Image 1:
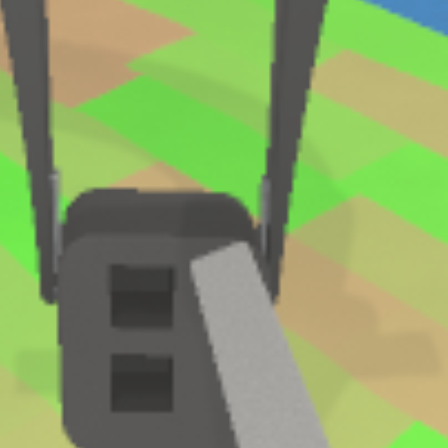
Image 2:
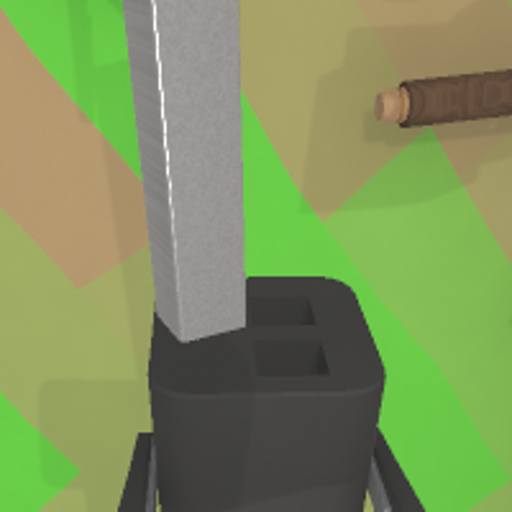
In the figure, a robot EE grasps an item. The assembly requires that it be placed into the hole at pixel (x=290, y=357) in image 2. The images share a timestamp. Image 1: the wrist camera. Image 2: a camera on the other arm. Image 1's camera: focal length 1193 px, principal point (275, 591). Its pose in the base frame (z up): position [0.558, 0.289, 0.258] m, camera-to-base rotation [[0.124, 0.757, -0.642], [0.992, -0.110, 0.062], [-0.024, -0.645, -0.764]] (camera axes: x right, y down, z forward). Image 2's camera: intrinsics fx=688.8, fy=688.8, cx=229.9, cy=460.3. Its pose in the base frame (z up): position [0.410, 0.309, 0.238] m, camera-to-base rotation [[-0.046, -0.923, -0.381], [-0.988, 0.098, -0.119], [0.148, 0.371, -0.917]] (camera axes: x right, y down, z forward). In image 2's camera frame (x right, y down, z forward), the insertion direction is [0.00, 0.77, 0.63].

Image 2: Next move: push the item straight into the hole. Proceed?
No. Swing the item's tail end 2 deg to the right, pivoting on its leading end. Turn it 23 deg clockwise, as seen from its tail end. Move the item 13.5 mm to the right and 7.9 mm away from the viewer. Then push it straight in.

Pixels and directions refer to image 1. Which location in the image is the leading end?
(228, 279)

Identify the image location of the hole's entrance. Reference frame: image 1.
(142, 297)

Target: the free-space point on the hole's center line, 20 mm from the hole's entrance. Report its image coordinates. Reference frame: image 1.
(144, 339)

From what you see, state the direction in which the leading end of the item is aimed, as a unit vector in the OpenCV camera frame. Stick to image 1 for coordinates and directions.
[-0.14, -0.54, 0.83]

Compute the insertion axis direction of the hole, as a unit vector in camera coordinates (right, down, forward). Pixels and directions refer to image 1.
[-0.11, -0.53, 0.84]

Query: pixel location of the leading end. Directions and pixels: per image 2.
(200, 319)

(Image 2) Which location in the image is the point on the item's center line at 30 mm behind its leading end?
(184, 81)

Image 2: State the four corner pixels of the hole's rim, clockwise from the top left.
(253, 340), (320, 339), (330, 375), (257, 376)

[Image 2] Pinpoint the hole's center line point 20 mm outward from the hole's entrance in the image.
(297, 234)

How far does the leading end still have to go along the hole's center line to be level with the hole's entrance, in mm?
10.6 mm

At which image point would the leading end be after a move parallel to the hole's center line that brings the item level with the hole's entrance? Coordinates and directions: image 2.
(202, 382)

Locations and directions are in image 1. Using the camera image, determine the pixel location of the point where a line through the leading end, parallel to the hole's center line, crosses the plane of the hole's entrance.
(223, 259)
